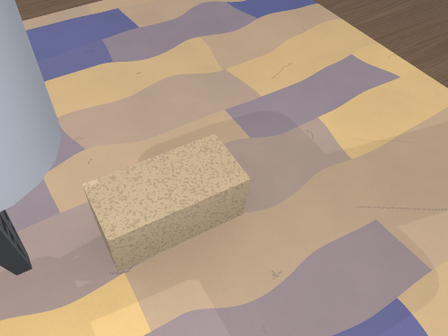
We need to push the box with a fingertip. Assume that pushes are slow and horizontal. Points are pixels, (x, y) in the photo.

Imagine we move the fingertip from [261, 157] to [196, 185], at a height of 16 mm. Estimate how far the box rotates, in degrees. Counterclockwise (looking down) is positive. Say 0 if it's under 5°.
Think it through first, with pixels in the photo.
In the photo, it goes mostly left.
The center of mass is at [168, 200].
The push's line passes through the center of mass.
Pushing left, through the center of mass, slides it with almost no turn.
Answer: 0
